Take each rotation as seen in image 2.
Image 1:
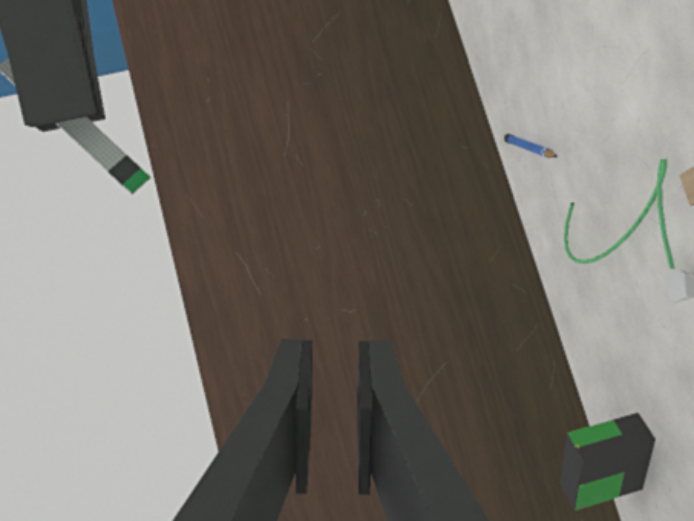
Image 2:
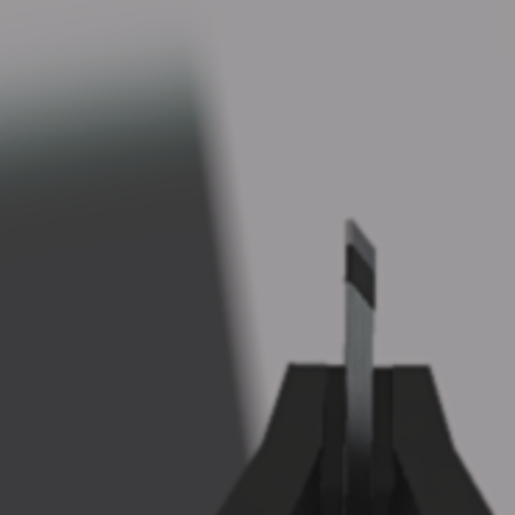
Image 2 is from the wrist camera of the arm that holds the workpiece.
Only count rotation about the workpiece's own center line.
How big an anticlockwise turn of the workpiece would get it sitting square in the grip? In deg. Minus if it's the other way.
-24
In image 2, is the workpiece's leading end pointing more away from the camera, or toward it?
away
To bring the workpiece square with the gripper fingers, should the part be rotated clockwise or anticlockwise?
clockwise
